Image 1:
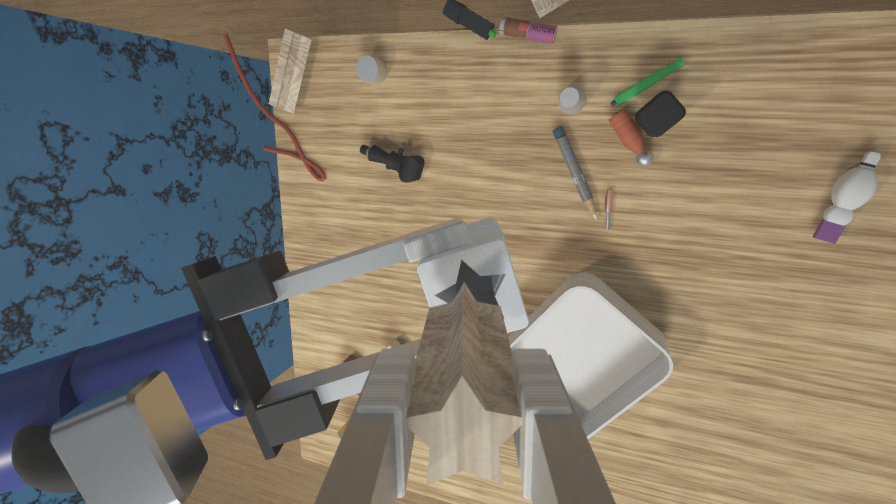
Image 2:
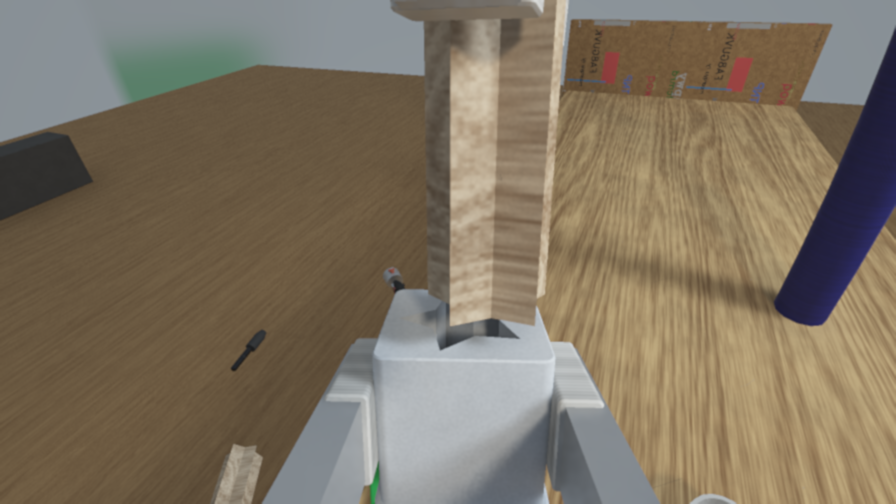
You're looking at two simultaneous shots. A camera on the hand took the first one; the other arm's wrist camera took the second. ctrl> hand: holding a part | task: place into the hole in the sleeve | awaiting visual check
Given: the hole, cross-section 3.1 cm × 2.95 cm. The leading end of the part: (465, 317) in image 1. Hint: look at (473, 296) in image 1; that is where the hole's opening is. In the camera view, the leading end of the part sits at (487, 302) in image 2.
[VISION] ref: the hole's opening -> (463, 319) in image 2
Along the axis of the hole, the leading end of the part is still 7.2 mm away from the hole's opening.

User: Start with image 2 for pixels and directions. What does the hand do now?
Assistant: Twist the part 16° anticlockwise, as seen from its tail end. Shift the part 0.58 cm to the left and 0.51 cm away from the viewer. Then guide it straight in.
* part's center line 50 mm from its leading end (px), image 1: (464, 376)
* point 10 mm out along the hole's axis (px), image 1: (473, 303)
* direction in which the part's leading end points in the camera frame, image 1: [0.04, -0.19, 0.98]
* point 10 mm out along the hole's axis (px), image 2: (463, 282)
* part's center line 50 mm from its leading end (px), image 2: (494, 71)
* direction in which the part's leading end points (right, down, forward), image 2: [0.00, 0.95, 0.31]
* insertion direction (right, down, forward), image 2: [0.00, 0.95, 0.31]
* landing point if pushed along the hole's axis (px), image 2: (486, 329)
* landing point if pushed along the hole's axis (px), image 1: (465, 312)
